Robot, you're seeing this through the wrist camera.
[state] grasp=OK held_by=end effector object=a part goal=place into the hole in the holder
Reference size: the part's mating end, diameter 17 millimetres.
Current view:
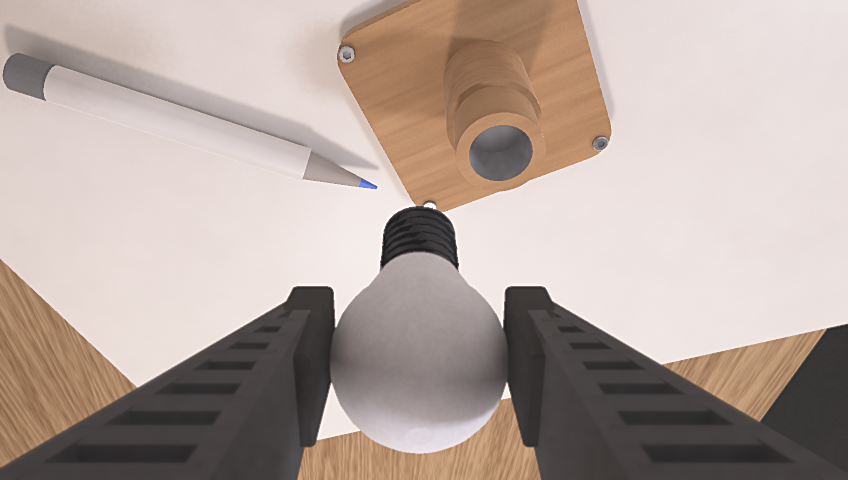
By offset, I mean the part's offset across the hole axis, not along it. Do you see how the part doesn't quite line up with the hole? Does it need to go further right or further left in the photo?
It needs to go further right.
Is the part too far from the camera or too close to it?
Too close to the camera, by 4 mm.
